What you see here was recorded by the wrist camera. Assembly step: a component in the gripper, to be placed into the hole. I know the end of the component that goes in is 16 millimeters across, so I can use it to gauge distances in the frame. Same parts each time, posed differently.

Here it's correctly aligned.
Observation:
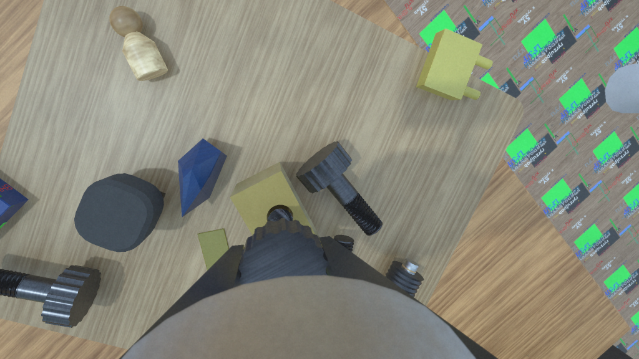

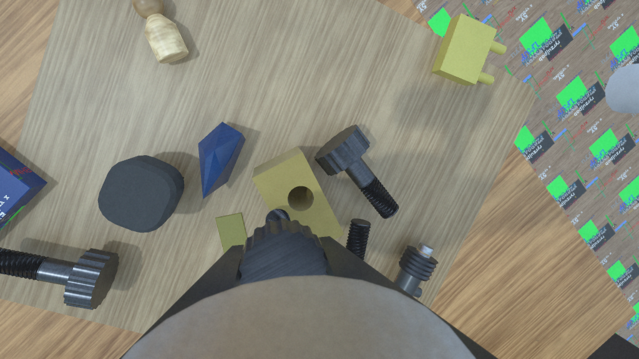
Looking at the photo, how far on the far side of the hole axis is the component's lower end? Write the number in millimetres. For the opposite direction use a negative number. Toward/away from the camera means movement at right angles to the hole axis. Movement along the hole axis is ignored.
8.3
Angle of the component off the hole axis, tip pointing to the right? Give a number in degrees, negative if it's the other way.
-0.8
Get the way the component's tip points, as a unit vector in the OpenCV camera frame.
[-0.17, -0.20, 0.96]
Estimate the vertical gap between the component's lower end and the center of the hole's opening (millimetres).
7.2 mm

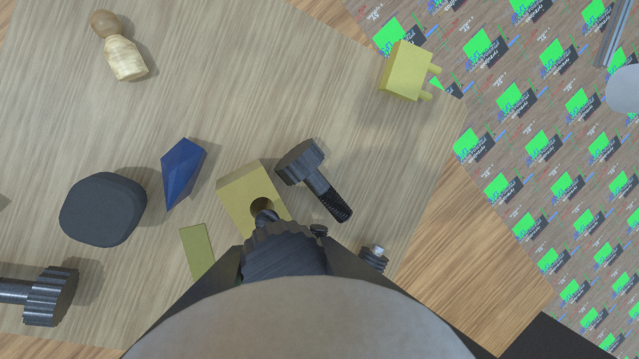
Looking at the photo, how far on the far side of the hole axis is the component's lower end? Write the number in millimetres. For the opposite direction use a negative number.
0.2
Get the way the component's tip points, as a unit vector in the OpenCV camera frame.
[-0.27, -0.20, 0.94]
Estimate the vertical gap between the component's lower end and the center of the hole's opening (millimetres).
26.2 mm

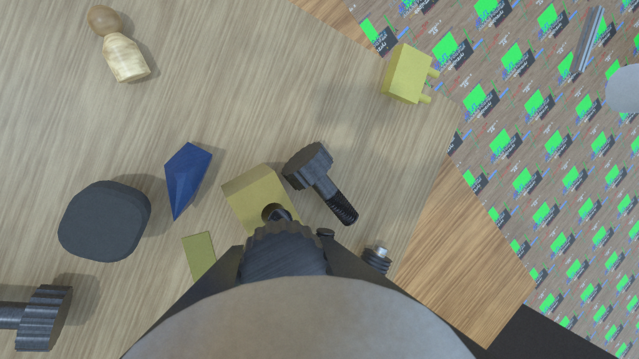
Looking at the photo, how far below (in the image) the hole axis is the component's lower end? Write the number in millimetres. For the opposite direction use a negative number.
-2.3
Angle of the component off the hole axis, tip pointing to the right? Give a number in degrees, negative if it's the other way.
13.4
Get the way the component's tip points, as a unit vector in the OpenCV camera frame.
[-0.14, -0.20, 0.97]
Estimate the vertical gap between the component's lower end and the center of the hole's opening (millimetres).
18.5 mm

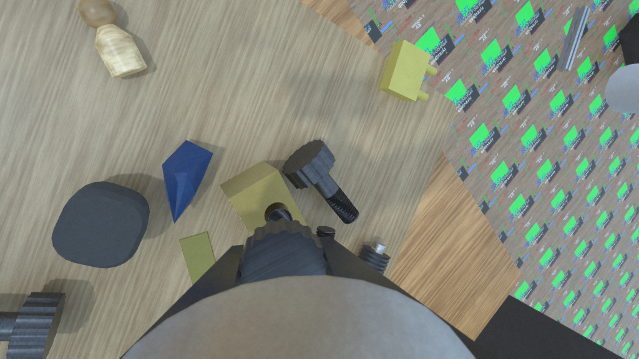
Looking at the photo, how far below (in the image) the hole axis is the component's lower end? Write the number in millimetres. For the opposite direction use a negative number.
-1.1
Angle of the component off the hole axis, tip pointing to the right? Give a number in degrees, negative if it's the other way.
16.7
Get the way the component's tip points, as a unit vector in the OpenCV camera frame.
[-0.14, -0.20, 0.97]
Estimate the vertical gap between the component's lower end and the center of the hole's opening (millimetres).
13.5 mm

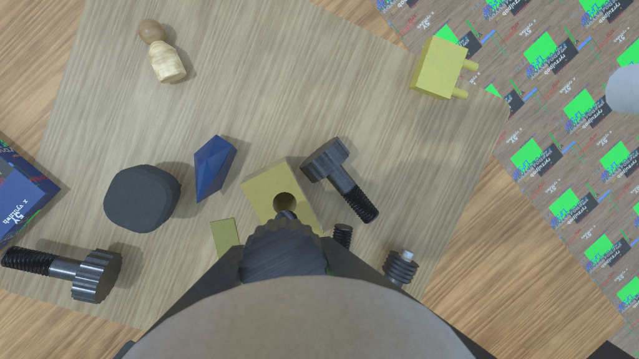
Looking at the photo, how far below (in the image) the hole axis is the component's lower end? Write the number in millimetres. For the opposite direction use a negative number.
4.9
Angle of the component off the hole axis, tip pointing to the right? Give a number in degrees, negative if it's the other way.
2.1
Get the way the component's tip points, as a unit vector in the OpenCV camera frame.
[-0.08, -0.17, 0.98]
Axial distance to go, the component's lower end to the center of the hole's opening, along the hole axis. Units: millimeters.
Can't tell exactly from nearly end-on: about 14 to 39 mm. A side view would help.
